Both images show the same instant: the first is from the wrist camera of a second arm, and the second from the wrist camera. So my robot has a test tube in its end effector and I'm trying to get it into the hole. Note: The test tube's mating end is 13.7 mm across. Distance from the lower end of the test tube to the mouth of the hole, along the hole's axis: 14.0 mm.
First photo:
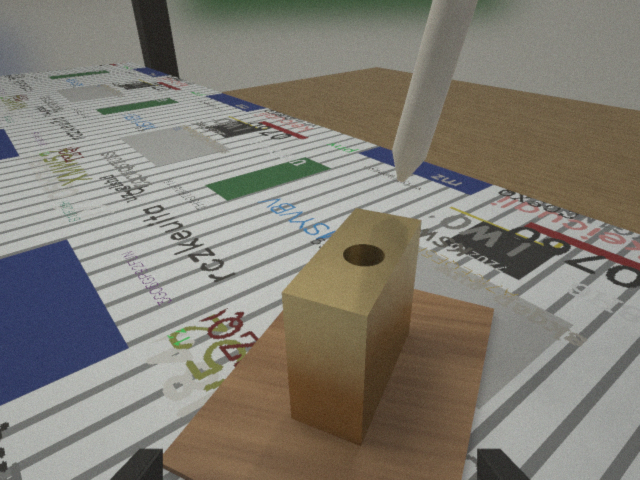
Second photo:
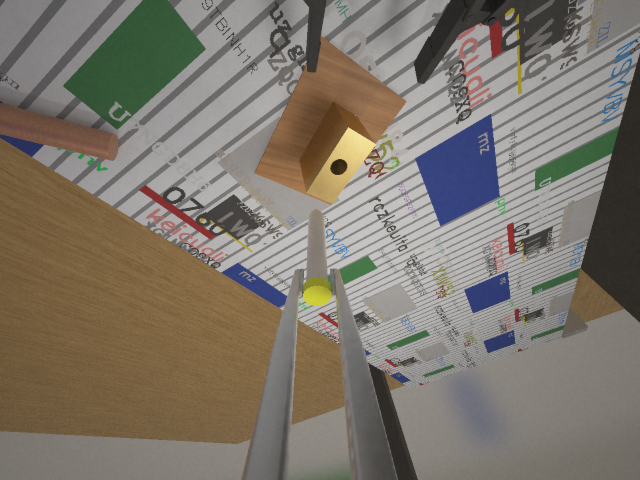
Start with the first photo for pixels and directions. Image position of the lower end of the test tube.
(401,179)

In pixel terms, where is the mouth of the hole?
(363,254)

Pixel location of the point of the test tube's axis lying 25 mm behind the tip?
(418,123)

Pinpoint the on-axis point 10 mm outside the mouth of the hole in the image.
(364,230)

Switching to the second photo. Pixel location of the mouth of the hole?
(338,167)

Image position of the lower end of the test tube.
(316,210)

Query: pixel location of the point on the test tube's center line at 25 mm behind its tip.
(316,225)

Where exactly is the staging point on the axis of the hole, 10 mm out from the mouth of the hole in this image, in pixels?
(341,173)

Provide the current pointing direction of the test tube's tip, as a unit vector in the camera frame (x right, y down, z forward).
[-0.03, -0.58, 0.82]

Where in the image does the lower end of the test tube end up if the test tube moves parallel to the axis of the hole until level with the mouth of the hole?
(314,201)

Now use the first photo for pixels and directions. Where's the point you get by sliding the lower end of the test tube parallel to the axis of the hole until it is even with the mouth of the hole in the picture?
(398,210)

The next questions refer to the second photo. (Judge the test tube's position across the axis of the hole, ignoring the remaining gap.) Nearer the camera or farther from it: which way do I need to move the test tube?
Nearer the camera.

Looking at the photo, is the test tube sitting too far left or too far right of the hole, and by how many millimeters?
Too far left, 30 mm

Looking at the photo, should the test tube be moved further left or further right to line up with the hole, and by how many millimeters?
Further right, 30 mm

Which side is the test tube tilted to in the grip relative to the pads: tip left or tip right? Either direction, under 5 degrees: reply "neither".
neither

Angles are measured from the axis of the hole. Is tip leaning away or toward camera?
away

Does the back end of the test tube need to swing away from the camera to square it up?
Yes

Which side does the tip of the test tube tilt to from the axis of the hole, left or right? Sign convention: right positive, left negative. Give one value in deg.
5

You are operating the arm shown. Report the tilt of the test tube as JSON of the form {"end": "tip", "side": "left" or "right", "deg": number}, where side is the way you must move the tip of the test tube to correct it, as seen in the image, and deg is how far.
{"end": "tip", "side": "left", "deg": 5}
